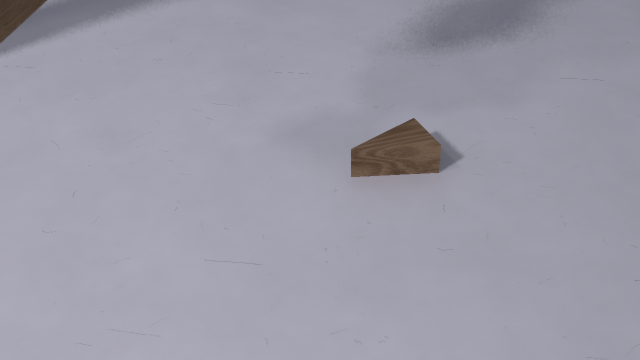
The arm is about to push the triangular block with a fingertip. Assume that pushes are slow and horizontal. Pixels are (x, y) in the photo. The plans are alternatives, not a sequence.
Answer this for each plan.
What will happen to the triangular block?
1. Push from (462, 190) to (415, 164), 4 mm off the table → It slides, and turns counterclockwise by about 40° (seen from above).
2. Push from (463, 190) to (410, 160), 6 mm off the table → It slides, and turns counterclockwise by about 40° (seen from above).
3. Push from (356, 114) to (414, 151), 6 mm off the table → It slides, and turns clockwise by about 55° (seen from above).
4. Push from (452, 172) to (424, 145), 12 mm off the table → It slides, and turns counterclockwise by about 50° (seen from above).
